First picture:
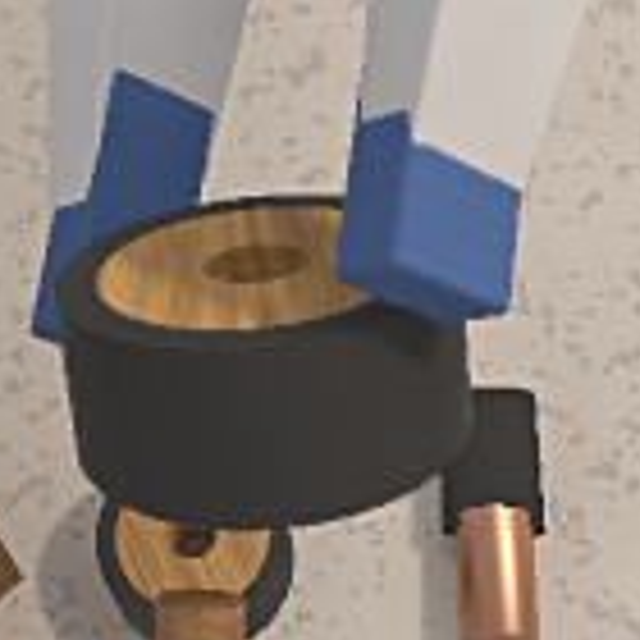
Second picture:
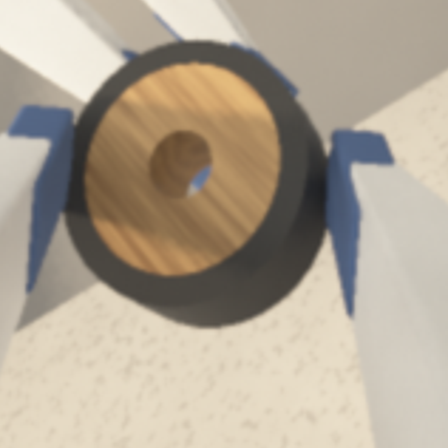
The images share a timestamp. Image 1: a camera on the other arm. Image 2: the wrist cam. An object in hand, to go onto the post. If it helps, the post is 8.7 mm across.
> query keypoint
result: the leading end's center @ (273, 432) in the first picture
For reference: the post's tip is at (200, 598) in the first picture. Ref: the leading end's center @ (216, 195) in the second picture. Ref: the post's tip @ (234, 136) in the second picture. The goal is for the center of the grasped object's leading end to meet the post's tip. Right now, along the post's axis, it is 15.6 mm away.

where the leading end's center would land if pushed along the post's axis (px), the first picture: (269, 587)
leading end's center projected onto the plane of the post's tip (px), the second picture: (231, 188)

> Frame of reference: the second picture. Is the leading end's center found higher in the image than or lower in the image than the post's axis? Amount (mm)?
lower, 9 mm

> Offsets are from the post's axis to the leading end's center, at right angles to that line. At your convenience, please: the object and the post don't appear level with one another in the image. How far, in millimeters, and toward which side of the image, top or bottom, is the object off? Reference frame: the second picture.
Toward the bottom, 9 mm

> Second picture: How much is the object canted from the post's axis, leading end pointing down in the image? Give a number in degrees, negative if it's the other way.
18.9

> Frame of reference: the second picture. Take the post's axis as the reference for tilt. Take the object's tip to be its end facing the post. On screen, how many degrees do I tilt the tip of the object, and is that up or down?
18.9°, up
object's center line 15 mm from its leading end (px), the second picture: (187, 169)

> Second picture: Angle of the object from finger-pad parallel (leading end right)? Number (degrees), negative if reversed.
19.6

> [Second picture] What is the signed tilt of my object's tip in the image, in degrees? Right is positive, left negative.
8.7°

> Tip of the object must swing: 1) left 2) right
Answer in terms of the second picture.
1
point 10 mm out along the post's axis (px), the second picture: (225, 138)
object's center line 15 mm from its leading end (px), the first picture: (259, 294)
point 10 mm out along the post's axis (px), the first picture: (203, 495)
